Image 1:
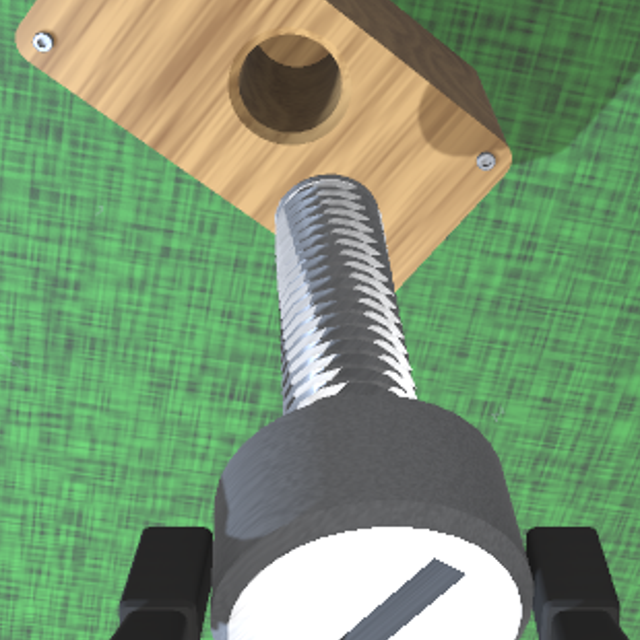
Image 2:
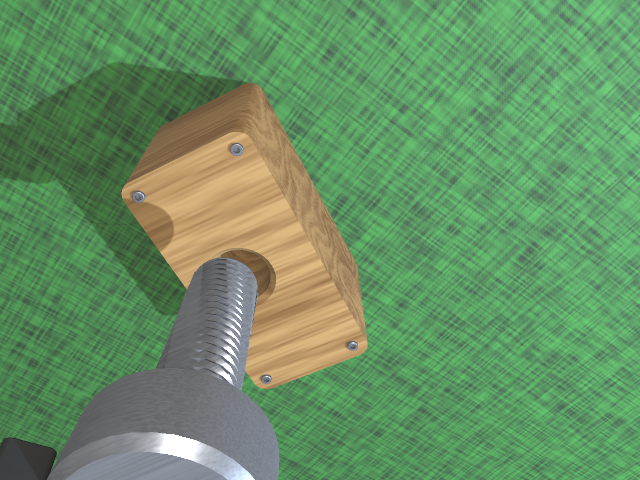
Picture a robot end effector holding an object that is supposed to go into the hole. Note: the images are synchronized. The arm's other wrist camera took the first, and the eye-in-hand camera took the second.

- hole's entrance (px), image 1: (290, 87)
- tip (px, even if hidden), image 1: (327, 217)
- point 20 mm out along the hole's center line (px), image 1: (286, 120)
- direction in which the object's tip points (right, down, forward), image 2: [0.00, -0.37, 0.93]
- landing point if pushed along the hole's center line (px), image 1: (327, 157)
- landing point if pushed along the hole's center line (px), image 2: (235, 236)

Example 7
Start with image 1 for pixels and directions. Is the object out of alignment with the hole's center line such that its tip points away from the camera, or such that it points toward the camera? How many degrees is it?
7° toward

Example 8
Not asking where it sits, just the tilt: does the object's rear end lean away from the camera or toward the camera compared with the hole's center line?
away
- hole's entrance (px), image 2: (239, 279)

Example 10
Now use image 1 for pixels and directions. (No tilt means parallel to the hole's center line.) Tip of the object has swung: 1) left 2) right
1

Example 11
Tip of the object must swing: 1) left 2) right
2

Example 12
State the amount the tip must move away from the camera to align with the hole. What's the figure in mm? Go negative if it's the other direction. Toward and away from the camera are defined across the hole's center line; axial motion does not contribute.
-15

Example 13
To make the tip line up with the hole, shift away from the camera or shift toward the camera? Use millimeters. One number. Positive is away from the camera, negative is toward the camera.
-15
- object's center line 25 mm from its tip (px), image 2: (212, 329)
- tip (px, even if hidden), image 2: (225, 286)
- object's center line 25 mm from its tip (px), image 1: (337, 296)

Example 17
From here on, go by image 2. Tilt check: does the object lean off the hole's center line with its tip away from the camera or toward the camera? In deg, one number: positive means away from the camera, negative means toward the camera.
8

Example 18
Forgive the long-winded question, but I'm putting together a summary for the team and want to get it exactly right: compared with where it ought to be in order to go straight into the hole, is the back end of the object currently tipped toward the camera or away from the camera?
Toward
